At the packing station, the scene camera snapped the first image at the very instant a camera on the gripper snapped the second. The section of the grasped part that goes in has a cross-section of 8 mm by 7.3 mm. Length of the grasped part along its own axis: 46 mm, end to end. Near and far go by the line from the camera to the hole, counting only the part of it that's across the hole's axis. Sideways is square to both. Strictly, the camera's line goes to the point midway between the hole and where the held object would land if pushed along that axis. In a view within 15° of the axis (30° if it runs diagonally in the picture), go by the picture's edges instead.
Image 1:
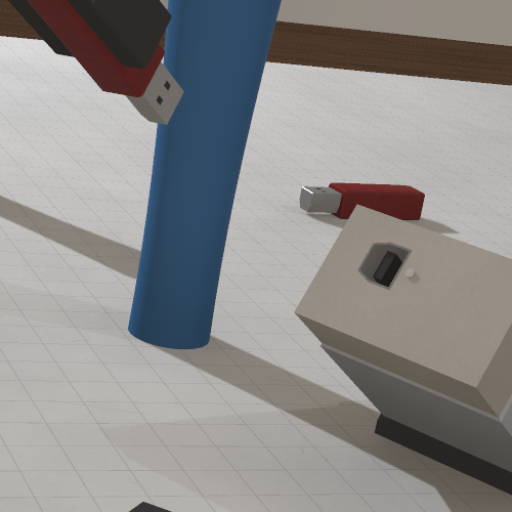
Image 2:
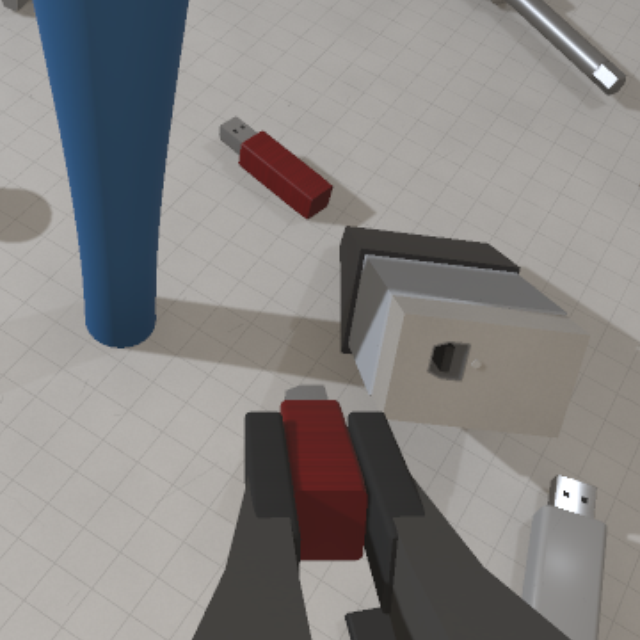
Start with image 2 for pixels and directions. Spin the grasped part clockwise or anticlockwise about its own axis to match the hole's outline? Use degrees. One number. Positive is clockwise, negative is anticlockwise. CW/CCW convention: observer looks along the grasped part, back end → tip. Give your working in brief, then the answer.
Across its tip, its midline runs from [284, 404] to [323, 404]
Matched to the hole, that would run from [284, 402] to [322, 406]
So it's rolled about 7° anticlockwise
Answer: 7

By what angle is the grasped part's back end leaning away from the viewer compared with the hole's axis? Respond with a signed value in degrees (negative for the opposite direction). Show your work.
If it were straight, the grasped part would be seen about 24° from end-on
It's seen about 22° from end-on
Its back end leans 24 - 22 = 2° toward the viewer, so its tip points away from the viewer
Answer: -2

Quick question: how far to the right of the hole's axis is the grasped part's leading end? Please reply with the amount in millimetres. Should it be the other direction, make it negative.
-30.9

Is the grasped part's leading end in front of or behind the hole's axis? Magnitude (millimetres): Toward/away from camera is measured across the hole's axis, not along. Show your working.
Image 2: tip at [303, 404], hole at [448, 360]
Image 1: tip at [161, 106], hole at [382, 263]
Let g be the gap along the axis, d the offset away from image 2's camera, and s the offset to the right in image 2
s ≈ -30.9 mm
In image 2 it looks -8.5 mm out along the axis: 0.43 g + 0.89 d + 0.16 s = -8.5
In image 1 it looks 51.7 mm out along the axis: 0.56 g - 0.73 d - 0.39 s = 51.7
Solving: g = 40.2 mm, d = -23.4 mm
Answer: In front, 23.4 mm
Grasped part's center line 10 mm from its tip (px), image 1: [139, 77]
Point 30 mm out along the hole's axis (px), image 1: [329, 192]
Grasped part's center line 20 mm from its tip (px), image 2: [312, 447]
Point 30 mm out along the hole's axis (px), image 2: [484, 412]
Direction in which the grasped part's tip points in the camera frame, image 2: [-0.01, -0.39, 0.92]
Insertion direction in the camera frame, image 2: [-0.02, -0.42, 0.91]
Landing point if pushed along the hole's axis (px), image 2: [288, 335]
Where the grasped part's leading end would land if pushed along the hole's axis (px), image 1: [243, 202]

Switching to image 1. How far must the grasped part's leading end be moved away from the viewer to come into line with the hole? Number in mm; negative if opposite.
-35.7

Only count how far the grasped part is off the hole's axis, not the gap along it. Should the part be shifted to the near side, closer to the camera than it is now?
Yes
